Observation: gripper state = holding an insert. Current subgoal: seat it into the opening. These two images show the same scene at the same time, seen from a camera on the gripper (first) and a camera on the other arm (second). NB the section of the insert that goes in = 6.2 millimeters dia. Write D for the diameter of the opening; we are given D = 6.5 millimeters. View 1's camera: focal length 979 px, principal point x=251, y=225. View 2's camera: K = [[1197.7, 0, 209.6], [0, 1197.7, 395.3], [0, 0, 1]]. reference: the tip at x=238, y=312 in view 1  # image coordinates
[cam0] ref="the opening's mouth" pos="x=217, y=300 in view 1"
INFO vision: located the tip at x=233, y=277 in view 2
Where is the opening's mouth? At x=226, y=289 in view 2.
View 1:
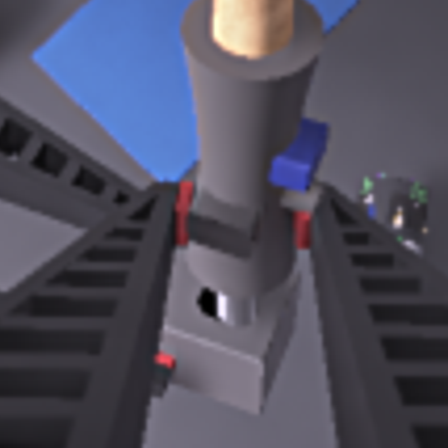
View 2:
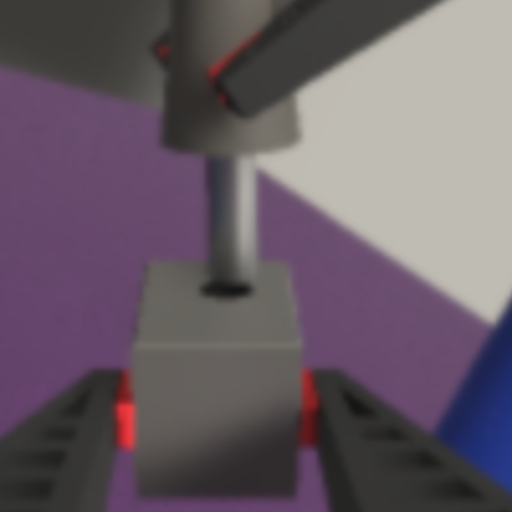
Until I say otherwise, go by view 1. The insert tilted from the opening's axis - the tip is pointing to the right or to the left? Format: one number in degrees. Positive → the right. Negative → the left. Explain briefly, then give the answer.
Tip at x=238, y=312
50 mm back along its center line: x=249, y=96
If it were straight, that would be at x=244, y=103
The difference has a component of 5.5 px to the right
At about 7.94 px/mm, that's 5.5 / 7.94 = 0.7 mm
Its rear end leans asin(0.7 / 50) = 1° that way, so its tip points to the left
So: -1
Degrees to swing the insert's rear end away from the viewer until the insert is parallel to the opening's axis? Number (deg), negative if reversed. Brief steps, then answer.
If it were straight, the insert would be seen about 31° from end-on
It's seen about 33° from end-on
Its rear end leans 33 - 31 = 2° away from the viewer, so its tip points toward the viewer
So: -2
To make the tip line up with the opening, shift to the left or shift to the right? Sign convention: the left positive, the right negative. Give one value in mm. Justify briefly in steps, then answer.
Tip at x=238, y=312, opening at x=217, y=300
Gap along the axis ≈ 0.2 mm
Pushed straight in, it lands at x=238, y=312
Its miss has a component of 20.7 px to the right
Scale that way ≈ 5.97 px/mm
Offset = 20.7 / 5.97 = 3.5 mm
So: 3.5
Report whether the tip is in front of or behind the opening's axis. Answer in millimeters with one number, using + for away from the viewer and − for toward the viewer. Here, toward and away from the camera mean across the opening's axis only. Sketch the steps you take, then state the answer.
View 1: tip at x=238, y=312, opening at x=217, y=300
View 2: tip at x=233, y=277, opening at x=226, y=289
Let g be the gap along the axis, d the offset away from view 1's camera, and s the offset to the right in view 1
s ≈ 3.5 mm
In view 1 it looks -1.9 mm out along the axis: 0.53 g + 0.85 d - 0.02 s = -1.9
In view 2 it looks 1.6 mm out along the axis: 0.94 g - 0.12 d + 0.31 s = 1.6
Solving: g = 0.3 mm, d = -2.3 mm
So: -2.3
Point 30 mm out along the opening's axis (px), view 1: x=217, y=189
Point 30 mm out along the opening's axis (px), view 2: x=227, y=35
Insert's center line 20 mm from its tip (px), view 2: x=230, y=116
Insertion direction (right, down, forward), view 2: [0.00, 0.91, 0.41]
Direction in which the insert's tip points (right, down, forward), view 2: [0.03, 0.91, 0.41]
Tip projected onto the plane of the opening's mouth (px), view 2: x=233, y=279
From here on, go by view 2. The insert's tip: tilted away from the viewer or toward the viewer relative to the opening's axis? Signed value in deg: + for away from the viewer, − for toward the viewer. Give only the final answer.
0
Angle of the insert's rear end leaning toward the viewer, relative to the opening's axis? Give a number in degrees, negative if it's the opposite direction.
0
